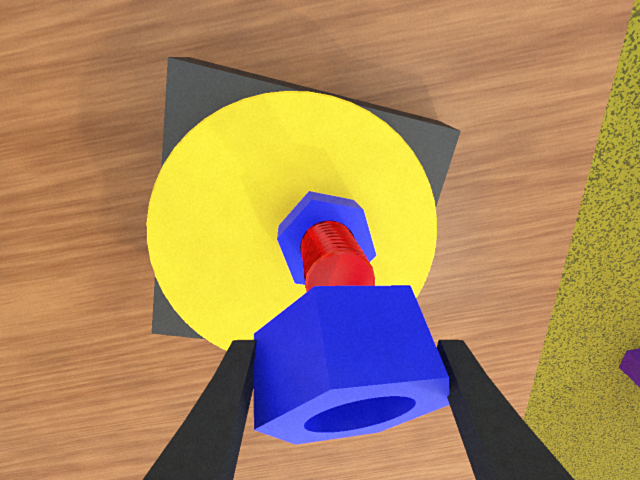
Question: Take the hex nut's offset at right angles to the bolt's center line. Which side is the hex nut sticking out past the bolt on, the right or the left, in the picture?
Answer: left
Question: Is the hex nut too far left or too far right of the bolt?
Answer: left
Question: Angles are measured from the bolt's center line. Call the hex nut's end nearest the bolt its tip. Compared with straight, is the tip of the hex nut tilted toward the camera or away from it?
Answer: The tip is tilted 28° toward the camera.
